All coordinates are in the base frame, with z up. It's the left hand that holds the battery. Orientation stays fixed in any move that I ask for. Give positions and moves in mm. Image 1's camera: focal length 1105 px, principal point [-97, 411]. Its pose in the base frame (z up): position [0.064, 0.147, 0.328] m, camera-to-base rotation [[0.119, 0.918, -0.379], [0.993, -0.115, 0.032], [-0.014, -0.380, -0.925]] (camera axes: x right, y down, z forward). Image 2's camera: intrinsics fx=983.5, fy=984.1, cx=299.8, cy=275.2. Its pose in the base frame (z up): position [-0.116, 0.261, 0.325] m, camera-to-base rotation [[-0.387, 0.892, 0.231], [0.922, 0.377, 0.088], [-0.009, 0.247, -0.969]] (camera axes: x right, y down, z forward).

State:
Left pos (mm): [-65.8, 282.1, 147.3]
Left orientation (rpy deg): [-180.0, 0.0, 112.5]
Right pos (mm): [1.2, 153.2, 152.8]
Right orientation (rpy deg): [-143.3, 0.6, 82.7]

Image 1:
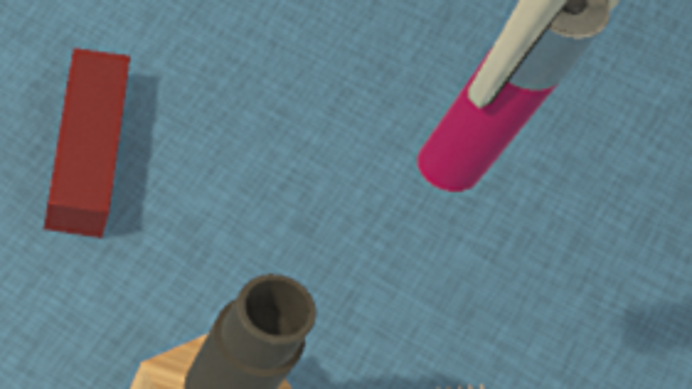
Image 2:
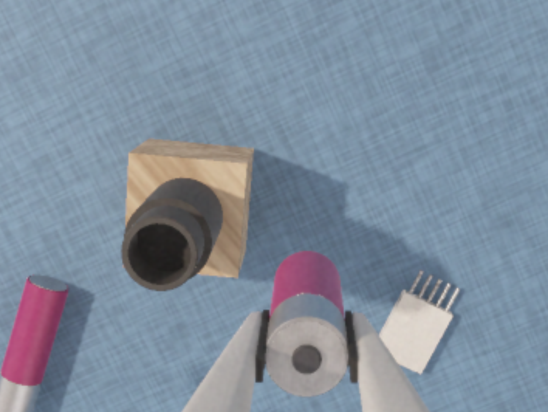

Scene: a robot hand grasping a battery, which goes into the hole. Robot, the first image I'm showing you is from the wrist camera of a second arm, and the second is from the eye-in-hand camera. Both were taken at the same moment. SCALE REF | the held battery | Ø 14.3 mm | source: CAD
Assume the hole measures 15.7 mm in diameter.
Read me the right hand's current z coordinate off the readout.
152.8 mm
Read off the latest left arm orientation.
[-180.0, 0.0, 112.5]
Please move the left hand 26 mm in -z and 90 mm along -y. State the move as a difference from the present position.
[0.0, -90.0, -26.0]
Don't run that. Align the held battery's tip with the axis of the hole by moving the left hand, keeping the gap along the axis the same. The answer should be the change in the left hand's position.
[15.2, -33.5, 0.0]
